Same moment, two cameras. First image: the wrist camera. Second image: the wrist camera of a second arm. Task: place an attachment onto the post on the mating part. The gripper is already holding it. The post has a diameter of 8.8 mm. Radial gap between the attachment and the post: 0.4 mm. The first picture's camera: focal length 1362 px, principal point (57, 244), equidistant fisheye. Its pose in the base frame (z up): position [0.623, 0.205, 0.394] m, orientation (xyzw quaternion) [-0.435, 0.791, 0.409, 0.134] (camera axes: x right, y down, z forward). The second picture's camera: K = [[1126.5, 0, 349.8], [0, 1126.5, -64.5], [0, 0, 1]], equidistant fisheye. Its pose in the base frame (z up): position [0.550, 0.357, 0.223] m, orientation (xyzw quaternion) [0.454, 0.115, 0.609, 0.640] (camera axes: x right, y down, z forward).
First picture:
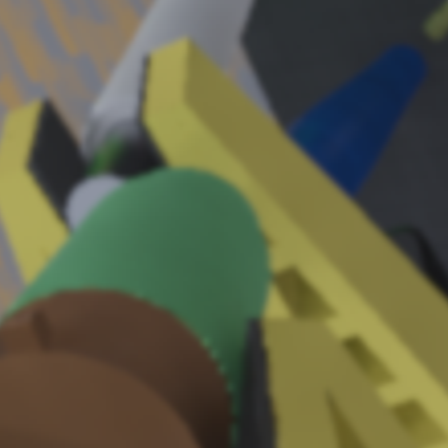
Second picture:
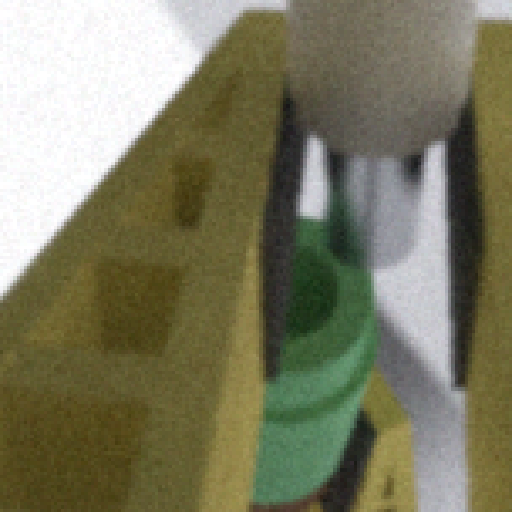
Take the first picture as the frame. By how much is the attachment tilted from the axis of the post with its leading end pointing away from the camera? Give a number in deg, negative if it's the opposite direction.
10
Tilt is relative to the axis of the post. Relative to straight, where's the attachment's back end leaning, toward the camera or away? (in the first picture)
It's leaning toward the camera.
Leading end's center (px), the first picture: (185, 244)
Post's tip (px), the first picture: (108, 215)
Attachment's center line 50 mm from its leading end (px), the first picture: (90, 432)
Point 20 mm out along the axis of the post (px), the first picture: (67, 305)
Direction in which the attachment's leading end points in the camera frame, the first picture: [0.22, -0.26, 0.94]
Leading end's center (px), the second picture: (286, 289)
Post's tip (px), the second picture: (370, 231)
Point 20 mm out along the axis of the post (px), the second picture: (364, 341)
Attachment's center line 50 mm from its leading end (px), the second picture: (267, 437)
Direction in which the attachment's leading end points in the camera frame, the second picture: [0.10, -0.66, -0.75]
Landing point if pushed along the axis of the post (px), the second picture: (286, 269)
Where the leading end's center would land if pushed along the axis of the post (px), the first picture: (189, 230)
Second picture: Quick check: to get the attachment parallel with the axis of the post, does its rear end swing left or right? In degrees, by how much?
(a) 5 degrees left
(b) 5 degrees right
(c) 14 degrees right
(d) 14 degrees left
b
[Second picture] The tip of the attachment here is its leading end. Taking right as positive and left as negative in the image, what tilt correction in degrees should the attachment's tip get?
-5°
